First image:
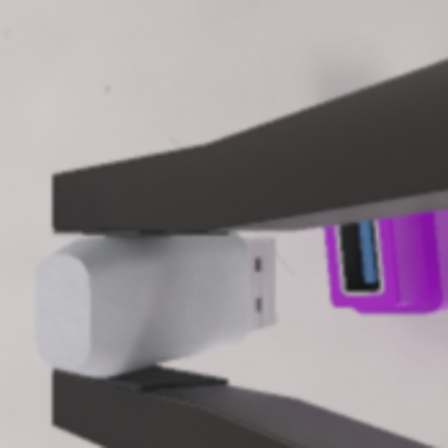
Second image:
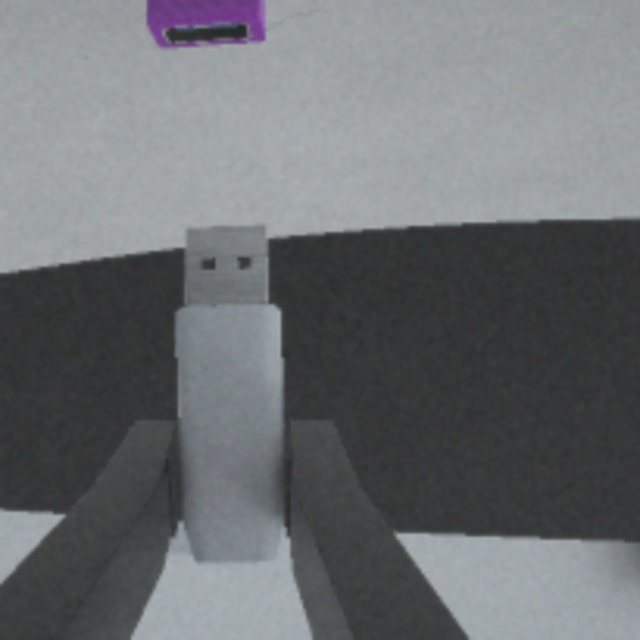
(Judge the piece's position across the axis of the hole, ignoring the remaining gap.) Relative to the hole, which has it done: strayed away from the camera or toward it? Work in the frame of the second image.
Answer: away

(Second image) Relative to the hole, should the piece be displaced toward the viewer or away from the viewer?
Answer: Toward the viewer

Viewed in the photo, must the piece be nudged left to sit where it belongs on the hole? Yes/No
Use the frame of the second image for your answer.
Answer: Yes
